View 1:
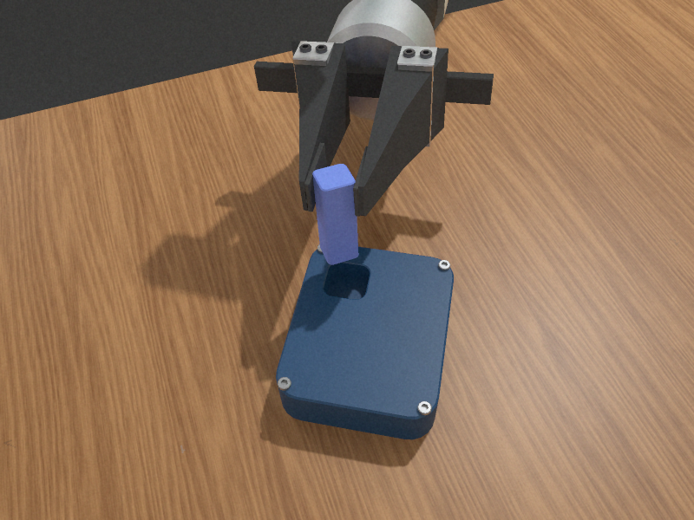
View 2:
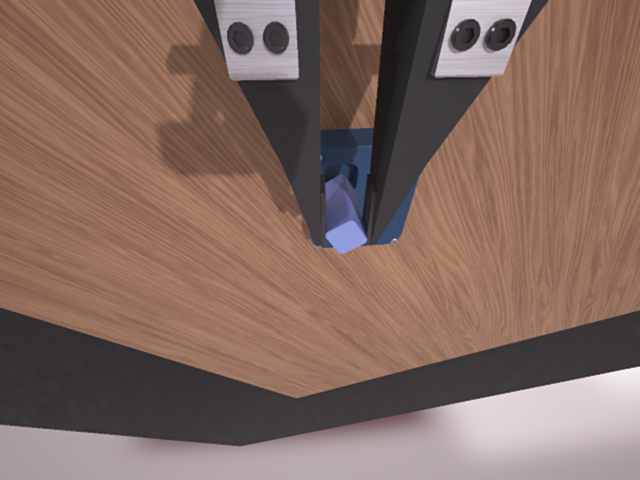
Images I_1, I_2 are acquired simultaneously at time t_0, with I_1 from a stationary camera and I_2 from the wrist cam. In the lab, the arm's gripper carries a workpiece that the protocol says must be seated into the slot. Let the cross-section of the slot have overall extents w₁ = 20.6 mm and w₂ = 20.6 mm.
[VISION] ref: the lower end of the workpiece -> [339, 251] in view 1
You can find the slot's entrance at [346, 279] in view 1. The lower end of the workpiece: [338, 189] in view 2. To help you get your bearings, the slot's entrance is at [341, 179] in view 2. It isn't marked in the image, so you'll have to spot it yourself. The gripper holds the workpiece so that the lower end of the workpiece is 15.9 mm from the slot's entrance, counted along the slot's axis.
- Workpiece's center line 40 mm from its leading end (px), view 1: [334, 185]
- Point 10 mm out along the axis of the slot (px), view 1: [346, 267]
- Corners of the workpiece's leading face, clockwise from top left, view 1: [320, 245], [348, 237], [358, 257], [329, 265]
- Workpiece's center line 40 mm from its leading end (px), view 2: [345, 232]
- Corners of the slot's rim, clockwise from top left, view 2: [325, 165], [359, 164], [356, 192], [325, 193]
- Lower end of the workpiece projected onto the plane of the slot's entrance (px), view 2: [335, 173]
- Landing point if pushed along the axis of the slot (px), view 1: [340, 271]
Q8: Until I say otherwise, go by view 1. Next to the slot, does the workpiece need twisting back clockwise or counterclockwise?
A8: clockwise
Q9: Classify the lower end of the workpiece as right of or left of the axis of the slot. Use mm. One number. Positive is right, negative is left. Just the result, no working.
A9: -3.0
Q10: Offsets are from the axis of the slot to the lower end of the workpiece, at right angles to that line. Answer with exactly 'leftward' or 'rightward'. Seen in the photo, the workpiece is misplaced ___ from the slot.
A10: leftward
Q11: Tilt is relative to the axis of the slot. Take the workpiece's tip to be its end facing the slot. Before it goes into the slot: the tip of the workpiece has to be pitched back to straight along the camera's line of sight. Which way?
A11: Away from the lens
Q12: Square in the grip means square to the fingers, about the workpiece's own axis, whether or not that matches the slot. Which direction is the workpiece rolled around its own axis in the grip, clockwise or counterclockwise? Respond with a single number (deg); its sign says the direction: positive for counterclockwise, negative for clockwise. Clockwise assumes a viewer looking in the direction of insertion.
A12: 32
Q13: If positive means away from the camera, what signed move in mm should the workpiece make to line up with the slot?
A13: -5.3 mm
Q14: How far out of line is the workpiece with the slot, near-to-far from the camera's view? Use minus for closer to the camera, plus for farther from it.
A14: +5.3 mm
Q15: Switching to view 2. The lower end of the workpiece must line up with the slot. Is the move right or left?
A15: Right
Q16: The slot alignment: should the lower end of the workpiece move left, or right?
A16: Right
